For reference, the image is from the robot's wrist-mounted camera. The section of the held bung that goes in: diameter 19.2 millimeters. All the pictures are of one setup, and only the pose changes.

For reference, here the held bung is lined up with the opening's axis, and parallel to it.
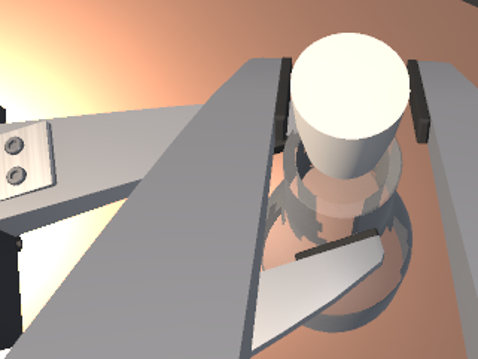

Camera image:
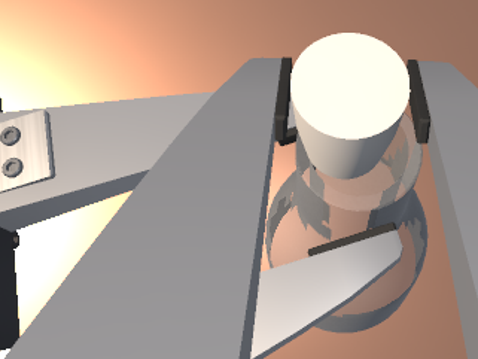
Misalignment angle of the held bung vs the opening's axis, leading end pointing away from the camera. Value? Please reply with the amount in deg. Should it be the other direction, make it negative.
0
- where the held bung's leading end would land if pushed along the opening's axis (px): (344, 142)

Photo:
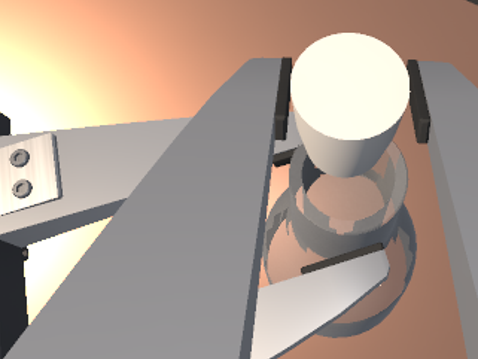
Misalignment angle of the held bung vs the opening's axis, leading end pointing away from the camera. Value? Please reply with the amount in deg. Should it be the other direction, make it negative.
0
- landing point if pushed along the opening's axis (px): (342, 159)
